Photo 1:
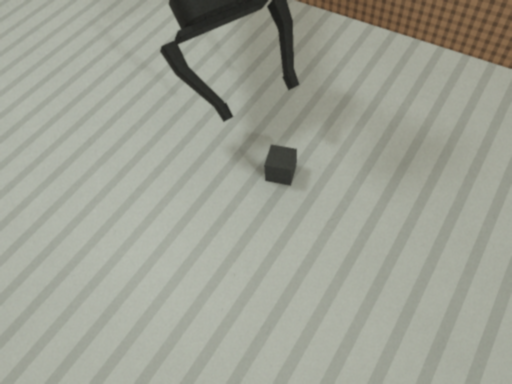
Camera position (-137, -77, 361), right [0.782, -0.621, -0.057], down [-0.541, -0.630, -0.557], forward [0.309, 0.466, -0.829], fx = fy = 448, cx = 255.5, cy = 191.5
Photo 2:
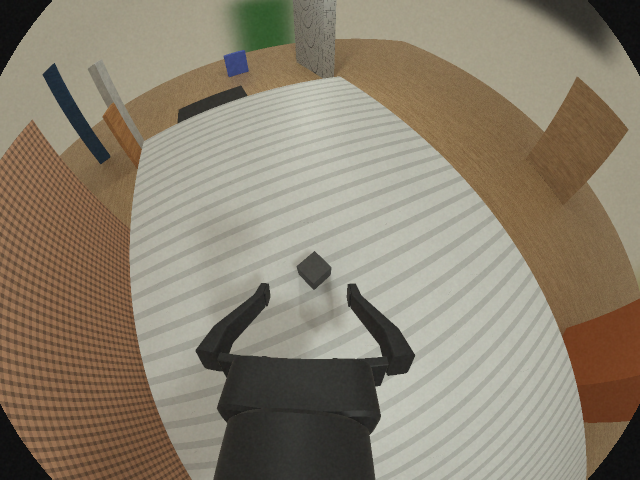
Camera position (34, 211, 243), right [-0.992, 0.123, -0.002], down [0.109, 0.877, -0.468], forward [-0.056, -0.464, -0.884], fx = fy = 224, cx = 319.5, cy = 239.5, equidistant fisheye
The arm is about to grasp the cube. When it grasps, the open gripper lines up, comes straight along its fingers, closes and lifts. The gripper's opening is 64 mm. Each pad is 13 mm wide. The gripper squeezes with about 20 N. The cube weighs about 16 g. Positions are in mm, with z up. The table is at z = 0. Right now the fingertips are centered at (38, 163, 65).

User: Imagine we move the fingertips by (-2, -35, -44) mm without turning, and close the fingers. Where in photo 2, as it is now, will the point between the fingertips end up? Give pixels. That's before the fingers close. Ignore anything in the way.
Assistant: (308, 269)

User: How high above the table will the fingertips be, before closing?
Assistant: 20 mm

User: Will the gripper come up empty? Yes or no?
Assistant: No

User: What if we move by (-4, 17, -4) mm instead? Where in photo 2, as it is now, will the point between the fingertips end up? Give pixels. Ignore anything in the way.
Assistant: (315, 311)

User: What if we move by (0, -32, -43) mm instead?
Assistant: (307, 272)

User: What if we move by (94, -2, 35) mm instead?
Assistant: (182, 285)
